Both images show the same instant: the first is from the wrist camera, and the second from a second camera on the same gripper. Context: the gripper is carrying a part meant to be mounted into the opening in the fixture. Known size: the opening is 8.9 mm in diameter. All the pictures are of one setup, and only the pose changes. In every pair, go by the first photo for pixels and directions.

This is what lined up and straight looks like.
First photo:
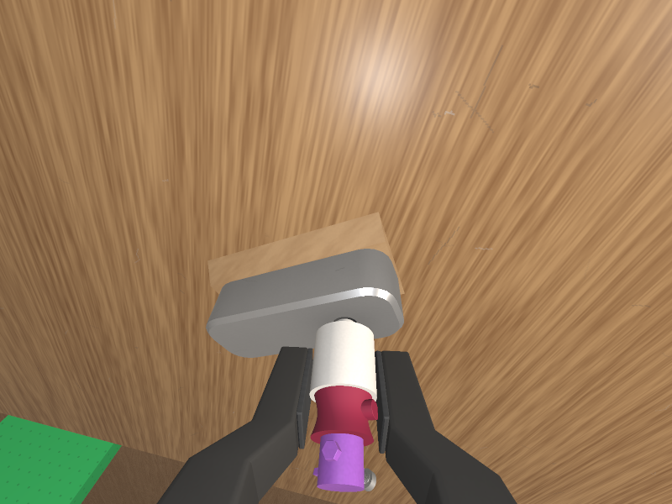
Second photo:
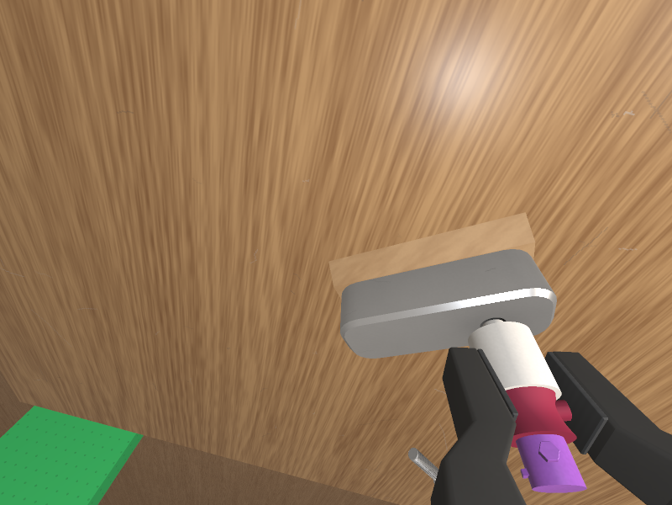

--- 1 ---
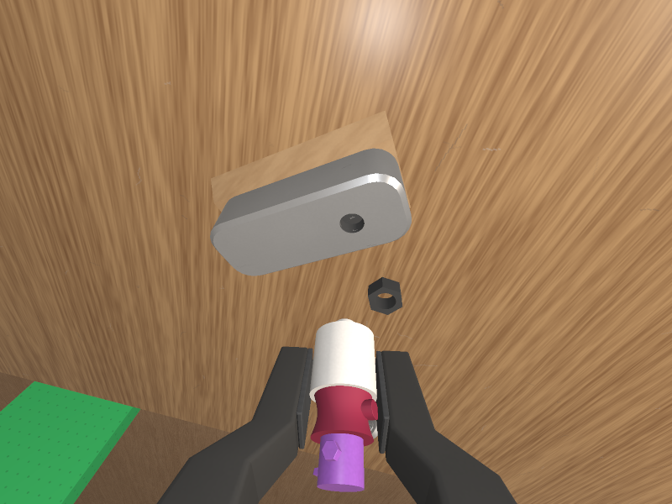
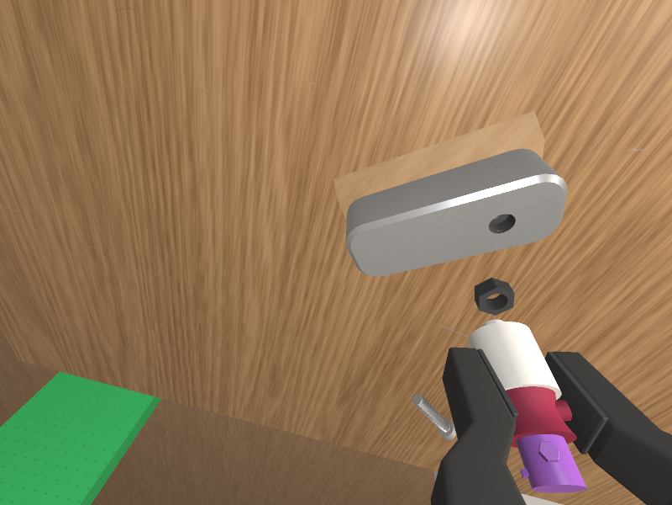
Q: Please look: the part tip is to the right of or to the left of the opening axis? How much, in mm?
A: 2.1 mm left
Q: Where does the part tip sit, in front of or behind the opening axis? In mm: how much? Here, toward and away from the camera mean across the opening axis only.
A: 28.0 mm behind
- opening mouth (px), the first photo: (351, 223)

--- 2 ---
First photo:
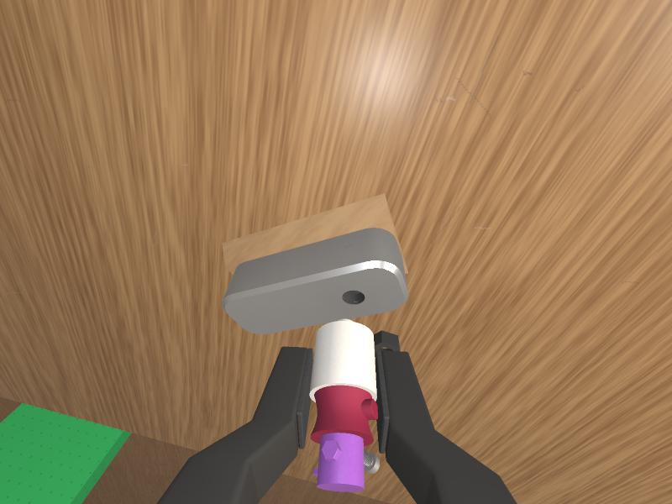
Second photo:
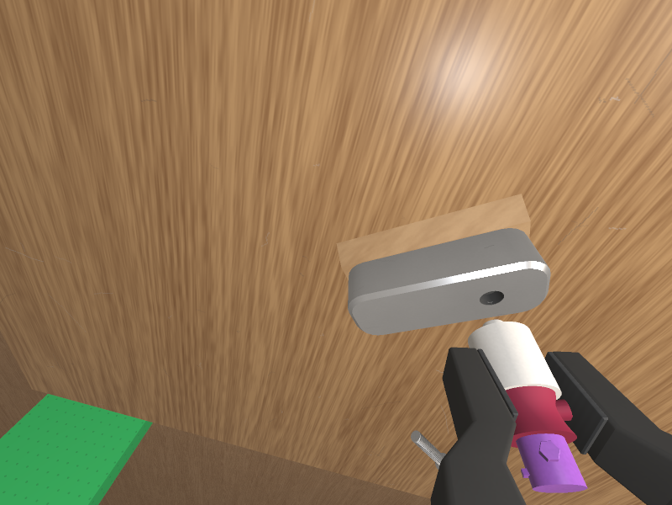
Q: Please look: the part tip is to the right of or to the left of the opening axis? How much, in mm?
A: 3.1 mm left
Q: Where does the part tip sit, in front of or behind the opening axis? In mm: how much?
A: 1.2 mm behind
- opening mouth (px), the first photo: (353, 297)
